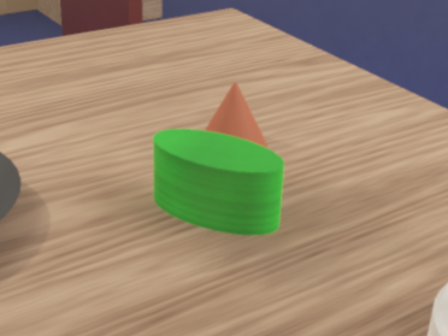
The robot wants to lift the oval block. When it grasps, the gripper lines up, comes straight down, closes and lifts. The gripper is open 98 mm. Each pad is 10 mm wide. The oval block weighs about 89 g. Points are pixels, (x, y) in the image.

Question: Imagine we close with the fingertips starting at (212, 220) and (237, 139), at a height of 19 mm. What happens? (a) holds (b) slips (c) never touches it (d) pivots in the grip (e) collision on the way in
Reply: a
